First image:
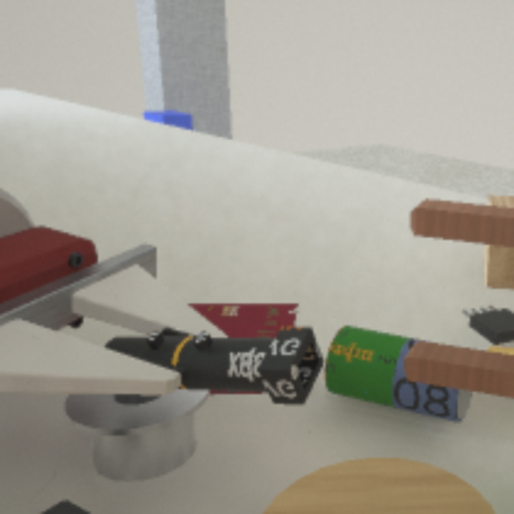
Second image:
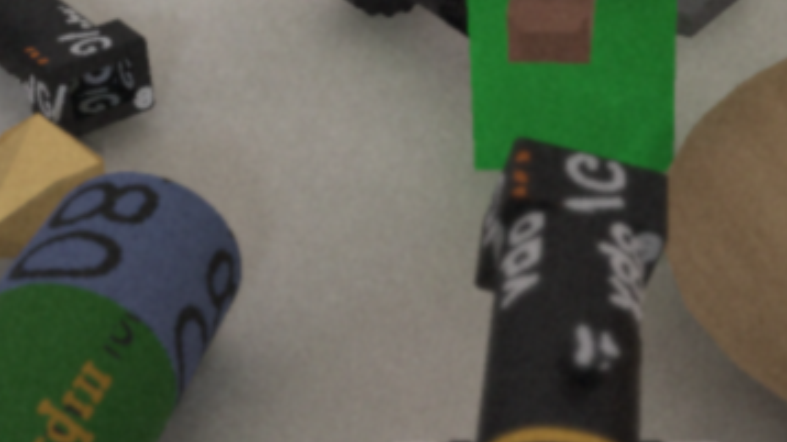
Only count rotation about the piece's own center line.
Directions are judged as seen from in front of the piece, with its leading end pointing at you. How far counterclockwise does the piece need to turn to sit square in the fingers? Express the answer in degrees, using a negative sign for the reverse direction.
-18
